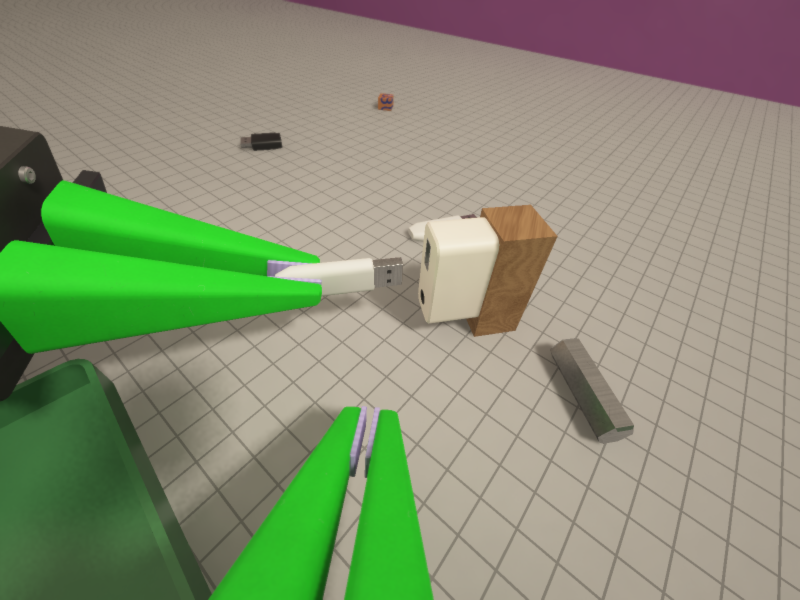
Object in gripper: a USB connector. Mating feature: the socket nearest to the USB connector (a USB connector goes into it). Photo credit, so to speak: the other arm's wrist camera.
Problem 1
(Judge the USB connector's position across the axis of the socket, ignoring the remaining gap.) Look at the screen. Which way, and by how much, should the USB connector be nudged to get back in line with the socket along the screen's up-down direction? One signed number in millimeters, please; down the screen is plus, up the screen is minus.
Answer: -5.6 mm
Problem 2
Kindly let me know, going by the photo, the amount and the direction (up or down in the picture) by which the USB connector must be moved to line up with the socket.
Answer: Up, 5.6 mm
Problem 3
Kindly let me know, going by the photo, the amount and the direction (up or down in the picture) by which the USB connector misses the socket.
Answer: Down, 5.6 mm
